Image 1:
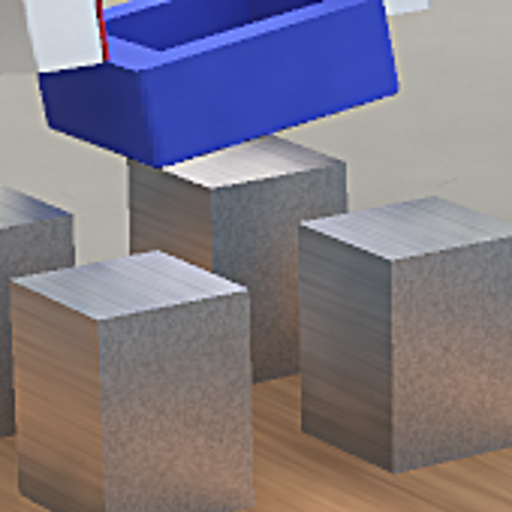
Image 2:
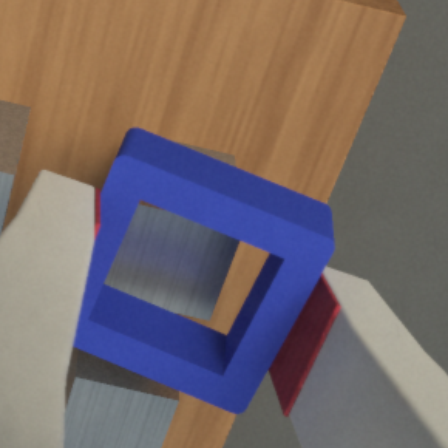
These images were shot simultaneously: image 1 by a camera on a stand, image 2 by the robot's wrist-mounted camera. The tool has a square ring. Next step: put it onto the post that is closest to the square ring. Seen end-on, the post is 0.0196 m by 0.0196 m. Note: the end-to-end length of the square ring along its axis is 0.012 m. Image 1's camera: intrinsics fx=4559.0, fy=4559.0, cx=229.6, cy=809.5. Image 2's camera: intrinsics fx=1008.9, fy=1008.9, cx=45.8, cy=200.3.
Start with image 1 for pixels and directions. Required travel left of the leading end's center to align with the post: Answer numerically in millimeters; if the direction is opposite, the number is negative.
-1.6

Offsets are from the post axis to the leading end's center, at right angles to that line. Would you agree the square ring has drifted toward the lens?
No

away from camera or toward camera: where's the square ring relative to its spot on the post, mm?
away from camera, 5.7 mm

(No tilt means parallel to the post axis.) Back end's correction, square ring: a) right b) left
a

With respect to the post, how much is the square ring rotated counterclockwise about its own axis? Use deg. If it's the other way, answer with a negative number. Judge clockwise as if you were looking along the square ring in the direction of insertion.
-6.0

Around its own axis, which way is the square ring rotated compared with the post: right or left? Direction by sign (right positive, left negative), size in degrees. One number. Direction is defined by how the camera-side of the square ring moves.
-6.0
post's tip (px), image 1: (236, 158)
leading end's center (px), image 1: (221, 110)
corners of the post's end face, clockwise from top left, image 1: (126, 154), (260, 130), (346, 162), (210, 188)
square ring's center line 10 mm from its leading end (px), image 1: (206, 31)
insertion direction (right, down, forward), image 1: [0.02, 0.92, 0.39]
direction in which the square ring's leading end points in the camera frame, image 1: [0.19, 0.90, 0.39]
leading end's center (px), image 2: (189, 253)
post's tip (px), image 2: (170, 263)
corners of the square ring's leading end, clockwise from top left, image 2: (129, 123), (335, 206), (244, 373), (58, 296)
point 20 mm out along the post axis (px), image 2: (171, 337)
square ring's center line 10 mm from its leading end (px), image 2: (184, 283)
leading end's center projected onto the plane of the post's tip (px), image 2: (189, 238)
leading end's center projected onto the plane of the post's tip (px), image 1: (222, 147)
